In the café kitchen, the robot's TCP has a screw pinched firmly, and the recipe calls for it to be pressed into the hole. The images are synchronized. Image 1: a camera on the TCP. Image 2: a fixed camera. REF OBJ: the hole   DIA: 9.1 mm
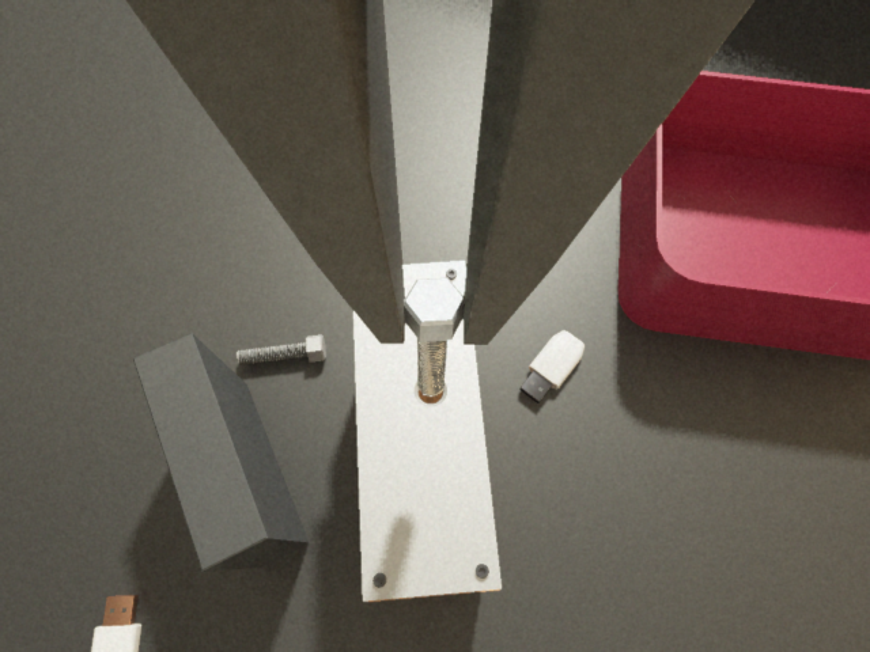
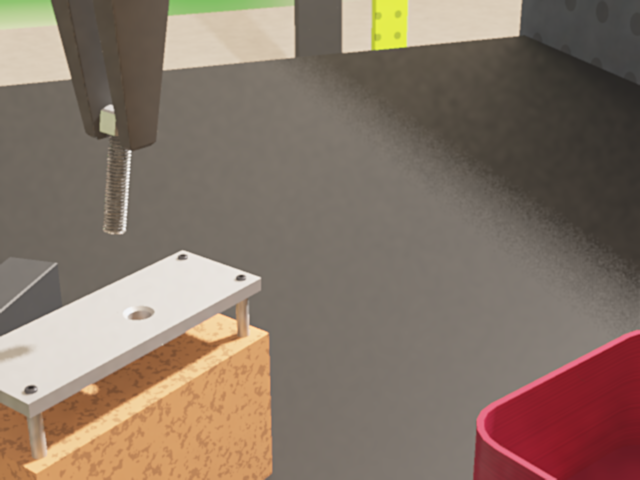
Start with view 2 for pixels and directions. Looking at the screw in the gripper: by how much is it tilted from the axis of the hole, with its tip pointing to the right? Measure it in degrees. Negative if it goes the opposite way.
-8
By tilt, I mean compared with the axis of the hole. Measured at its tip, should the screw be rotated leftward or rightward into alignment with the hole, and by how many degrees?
Rightward, 8°
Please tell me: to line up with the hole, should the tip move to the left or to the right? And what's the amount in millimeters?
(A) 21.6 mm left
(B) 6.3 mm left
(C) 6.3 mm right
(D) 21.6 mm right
C
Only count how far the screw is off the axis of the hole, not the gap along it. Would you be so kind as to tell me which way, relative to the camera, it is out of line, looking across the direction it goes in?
Toward the camera
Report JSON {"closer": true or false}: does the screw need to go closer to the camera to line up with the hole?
{"closer": false}
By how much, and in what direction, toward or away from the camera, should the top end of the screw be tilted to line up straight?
5° toward the camera
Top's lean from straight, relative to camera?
5° away from the camera.
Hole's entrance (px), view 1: [430, 390]
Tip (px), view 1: [431, 384]
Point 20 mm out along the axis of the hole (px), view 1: [430, 373]
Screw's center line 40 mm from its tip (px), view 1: [434, 308]
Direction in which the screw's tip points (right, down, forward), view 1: [-0.02, 0.52, 0.86]
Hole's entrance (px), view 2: [139, 313]
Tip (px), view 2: [114, 230]
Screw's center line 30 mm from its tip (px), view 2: [119, 148]
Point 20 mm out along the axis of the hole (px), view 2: [135, 264]
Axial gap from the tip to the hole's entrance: 36.0 mm
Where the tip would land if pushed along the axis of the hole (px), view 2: [122, 320]
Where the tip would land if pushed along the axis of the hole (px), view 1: [431, 413]
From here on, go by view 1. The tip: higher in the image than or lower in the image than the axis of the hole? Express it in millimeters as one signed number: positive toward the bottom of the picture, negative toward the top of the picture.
8.0
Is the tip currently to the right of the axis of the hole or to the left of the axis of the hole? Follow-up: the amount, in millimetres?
Right, 0.2 mm
